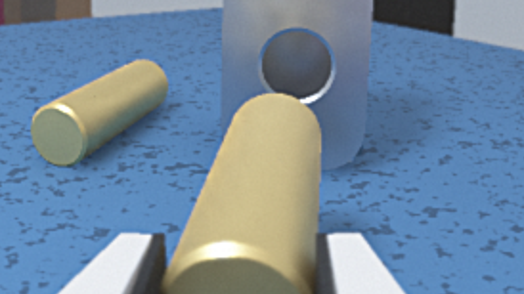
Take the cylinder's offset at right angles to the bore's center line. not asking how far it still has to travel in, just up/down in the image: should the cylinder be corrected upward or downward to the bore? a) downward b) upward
b
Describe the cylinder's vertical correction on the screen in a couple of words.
Move it up
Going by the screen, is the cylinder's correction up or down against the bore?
The correction is up on the screen.
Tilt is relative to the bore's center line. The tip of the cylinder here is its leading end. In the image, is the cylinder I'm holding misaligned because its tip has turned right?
Yes
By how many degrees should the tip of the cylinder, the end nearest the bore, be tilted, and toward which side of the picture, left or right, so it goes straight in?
2.2° to the left
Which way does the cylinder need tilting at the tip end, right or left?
Left
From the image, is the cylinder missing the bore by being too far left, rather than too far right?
Yes
